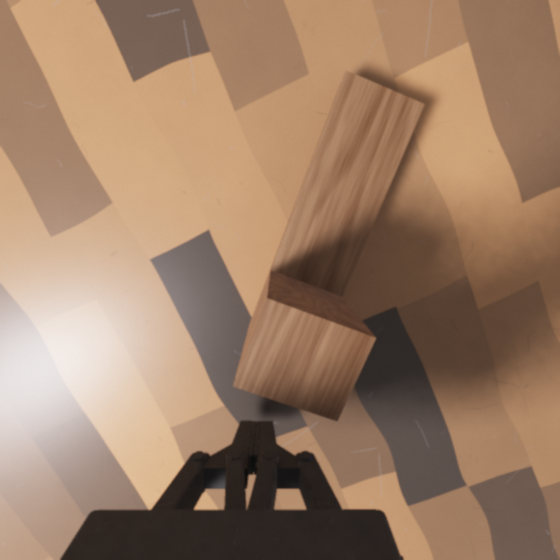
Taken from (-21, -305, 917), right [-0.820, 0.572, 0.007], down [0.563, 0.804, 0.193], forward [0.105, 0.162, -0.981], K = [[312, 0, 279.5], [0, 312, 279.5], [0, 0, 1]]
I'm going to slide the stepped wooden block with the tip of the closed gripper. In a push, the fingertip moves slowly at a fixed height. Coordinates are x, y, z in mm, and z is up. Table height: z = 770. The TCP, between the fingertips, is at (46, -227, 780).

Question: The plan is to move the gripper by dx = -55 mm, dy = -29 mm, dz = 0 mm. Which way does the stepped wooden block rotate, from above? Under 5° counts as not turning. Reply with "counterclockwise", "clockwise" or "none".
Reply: counterclockwise
